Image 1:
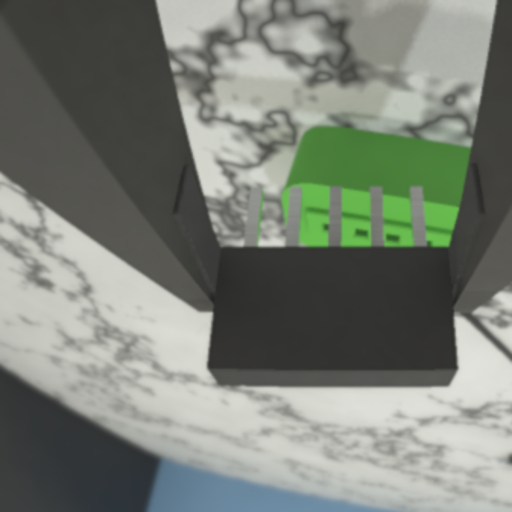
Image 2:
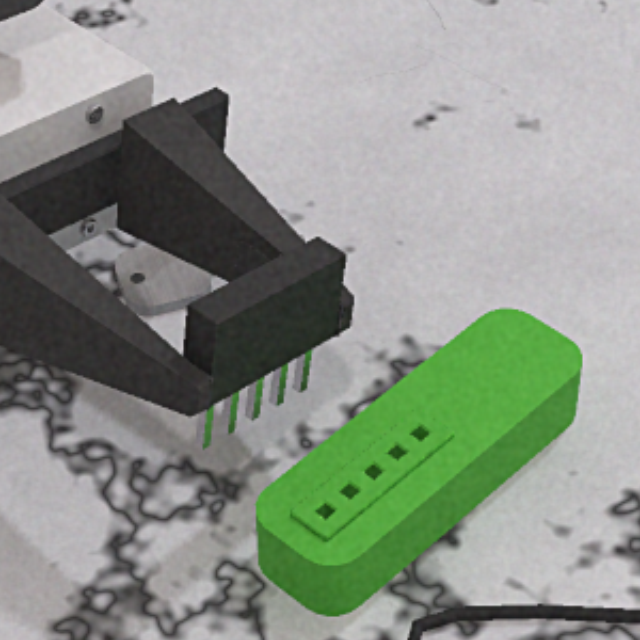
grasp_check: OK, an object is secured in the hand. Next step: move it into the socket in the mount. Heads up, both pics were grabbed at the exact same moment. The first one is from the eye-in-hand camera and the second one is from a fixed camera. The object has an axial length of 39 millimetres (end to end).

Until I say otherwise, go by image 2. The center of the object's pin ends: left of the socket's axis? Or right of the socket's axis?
Left
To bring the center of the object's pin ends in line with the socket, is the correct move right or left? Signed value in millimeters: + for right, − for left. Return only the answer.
+27.6
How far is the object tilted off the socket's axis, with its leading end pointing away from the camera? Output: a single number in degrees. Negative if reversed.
-8
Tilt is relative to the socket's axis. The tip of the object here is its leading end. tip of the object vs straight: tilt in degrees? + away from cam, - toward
-8°
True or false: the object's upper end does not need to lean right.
true
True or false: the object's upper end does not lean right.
false
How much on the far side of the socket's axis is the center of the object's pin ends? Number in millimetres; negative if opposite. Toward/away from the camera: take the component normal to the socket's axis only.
+10.6
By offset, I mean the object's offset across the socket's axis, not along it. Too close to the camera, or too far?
Too far.
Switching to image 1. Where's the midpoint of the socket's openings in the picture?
(392, 239)
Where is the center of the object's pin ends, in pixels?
(336, 190)
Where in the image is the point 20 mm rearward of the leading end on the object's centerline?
(334, 278)
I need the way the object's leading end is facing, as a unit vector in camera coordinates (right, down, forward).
[0.00, -0.88, 0.48]
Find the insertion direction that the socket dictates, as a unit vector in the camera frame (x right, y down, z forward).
[0.19, -0.87, 0.46]
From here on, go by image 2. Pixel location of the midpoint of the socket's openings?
(373, 470)
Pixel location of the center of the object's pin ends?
(252, 416)
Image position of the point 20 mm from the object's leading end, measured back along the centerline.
(260, 348)
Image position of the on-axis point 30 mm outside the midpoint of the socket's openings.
(374, 381)
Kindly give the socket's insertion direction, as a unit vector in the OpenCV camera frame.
[0.06, 0.65, 0.76]
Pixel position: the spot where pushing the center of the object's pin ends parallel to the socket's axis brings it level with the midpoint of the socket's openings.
(253, 438)
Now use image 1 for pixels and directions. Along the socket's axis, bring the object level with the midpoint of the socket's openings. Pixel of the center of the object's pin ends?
(343, 161)
